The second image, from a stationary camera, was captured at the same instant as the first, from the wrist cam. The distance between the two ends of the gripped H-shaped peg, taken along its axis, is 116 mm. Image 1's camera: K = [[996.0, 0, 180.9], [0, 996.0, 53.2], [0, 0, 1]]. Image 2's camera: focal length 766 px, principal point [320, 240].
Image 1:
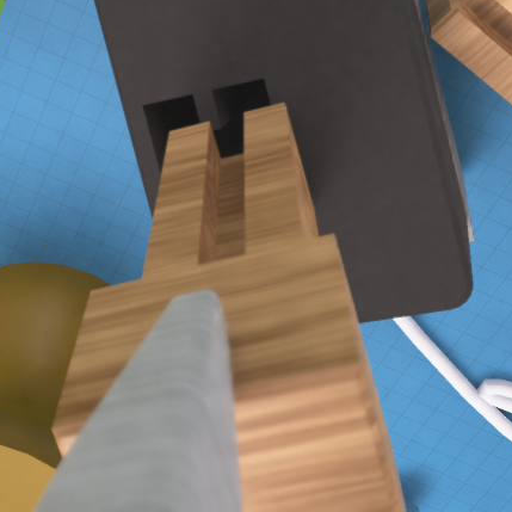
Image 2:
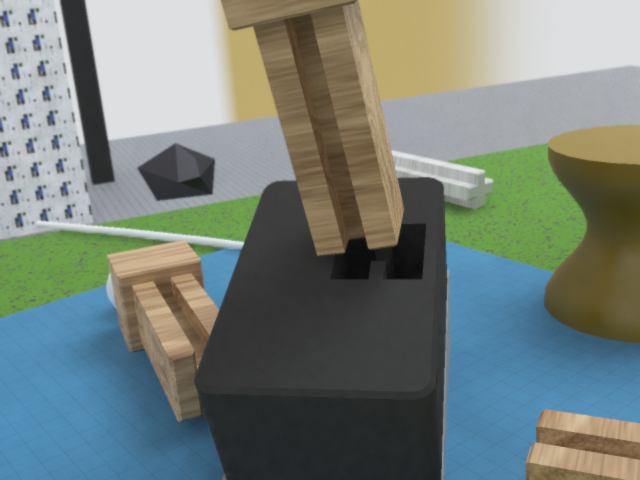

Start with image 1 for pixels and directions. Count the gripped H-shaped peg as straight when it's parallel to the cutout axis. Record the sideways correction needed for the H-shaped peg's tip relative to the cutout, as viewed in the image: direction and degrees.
Right, 11°
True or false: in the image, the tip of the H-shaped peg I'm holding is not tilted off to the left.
False
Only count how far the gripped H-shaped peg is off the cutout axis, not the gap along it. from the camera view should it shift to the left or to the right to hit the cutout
to the left
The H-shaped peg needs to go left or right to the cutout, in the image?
Left
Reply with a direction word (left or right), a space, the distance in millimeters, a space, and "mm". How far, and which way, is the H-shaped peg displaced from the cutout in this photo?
right 6.8 mm
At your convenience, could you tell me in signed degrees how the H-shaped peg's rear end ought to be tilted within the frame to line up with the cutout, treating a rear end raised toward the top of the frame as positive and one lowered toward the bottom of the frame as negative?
+8°
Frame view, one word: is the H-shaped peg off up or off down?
down
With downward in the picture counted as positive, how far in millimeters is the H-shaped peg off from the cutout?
+2.1 mm
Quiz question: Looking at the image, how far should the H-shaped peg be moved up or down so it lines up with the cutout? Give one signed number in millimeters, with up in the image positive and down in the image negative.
+2.1 mm
